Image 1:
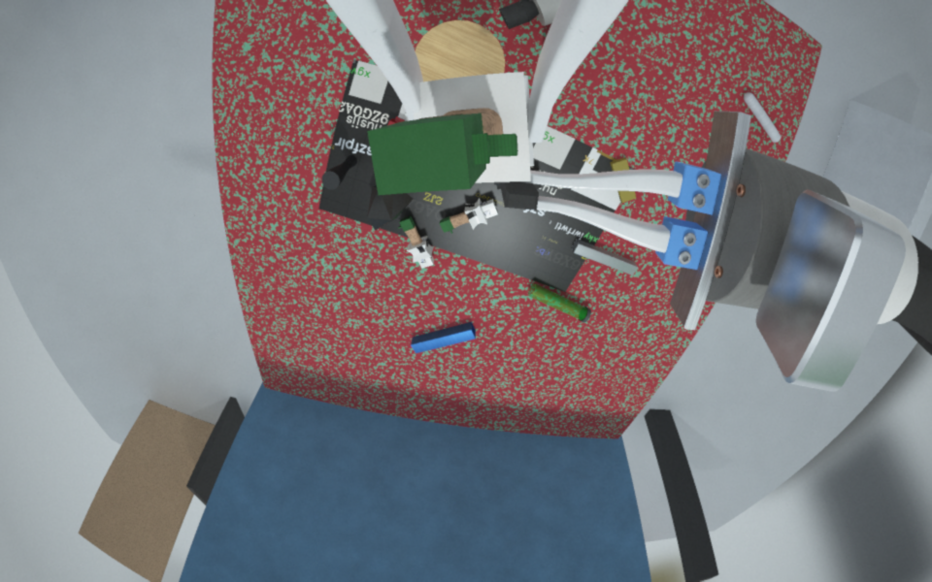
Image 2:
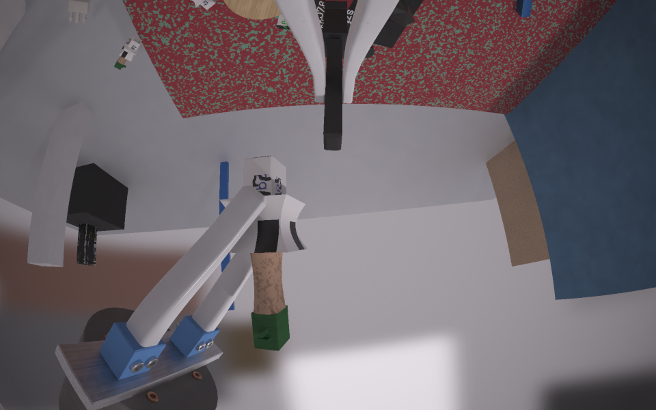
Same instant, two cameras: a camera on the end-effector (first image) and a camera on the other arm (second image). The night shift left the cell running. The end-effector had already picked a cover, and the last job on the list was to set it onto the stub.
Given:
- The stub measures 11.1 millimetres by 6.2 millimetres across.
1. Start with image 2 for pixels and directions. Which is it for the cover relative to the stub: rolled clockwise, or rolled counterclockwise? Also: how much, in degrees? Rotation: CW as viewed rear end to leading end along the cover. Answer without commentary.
Counterclockwise, 9°

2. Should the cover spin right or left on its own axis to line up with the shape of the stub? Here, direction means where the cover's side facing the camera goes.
Right

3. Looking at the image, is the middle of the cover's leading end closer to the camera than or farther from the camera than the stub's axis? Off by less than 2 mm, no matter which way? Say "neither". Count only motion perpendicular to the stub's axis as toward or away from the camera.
Farther

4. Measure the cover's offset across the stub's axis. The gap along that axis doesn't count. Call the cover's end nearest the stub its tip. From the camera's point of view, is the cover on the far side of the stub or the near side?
The far side

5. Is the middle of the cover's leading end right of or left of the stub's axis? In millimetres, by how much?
Left, 23.9 mm

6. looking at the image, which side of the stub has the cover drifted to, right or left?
left

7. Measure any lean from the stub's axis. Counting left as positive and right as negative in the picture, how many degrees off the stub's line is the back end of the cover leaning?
-5°

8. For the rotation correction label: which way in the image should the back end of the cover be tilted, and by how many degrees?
Left, 5°

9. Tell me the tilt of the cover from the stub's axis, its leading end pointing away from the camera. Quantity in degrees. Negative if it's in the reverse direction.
-8

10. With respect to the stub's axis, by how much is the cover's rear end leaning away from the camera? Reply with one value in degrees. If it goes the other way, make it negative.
8

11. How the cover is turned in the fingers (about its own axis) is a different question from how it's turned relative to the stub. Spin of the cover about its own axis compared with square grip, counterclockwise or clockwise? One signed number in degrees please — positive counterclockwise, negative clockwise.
5
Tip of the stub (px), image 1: [522, 200]
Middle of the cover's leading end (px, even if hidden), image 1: [491, 119]
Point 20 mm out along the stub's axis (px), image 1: [528, 216]
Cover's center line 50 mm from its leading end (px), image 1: [453, 139]
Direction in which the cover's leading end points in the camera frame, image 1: [0.21, -0.50, 0.84]
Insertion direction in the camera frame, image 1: [0.05, -0.45, 0.89]
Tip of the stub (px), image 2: [332, 144]
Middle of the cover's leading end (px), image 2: [265, 163]
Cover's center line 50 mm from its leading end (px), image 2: [268, 292]
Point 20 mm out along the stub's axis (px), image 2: [331, 200]
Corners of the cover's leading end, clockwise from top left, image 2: [242, 159], [272, 155], [286, 166], [260, 169]
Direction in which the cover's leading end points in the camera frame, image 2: [-0.04, -0.99, 0.13]
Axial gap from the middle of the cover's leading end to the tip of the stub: 1.7 mm
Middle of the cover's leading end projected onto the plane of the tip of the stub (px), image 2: [266, 159]
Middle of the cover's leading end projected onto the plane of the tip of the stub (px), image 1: [491, 119]

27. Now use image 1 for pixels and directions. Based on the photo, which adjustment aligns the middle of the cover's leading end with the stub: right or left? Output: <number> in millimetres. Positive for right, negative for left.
10.7
